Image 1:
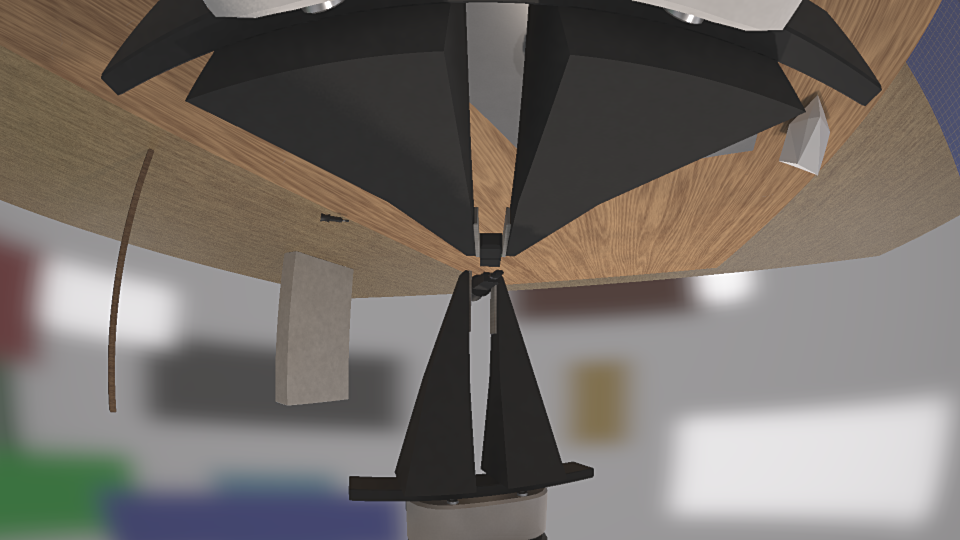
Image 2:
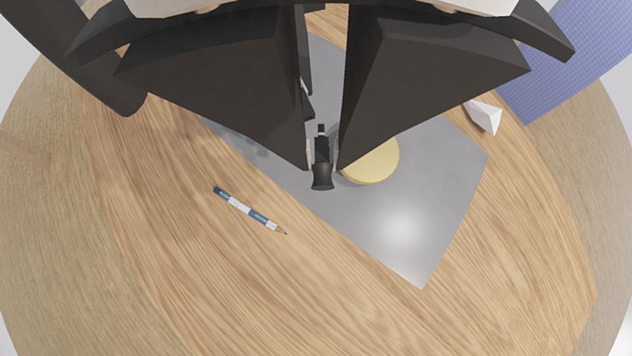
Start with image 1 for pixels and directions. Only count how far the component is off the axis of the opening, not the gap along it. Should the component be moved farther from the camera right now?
Yes
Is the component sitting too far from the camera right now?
No
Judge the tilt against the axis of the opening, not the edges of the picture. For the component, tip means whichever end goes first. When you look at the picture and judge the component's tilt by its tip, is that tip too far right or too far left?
The tip is too far right.
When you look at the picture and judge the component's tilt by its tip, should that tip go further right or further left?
The tip should go further left.
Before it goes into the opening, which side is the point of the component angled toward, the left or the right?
It's angled toward the right.
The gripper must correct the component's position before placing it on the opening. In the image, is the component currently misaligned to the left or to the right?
To the right
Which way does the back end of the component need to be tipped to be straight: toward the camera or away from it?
The back end needs to be tipped away from the camera.
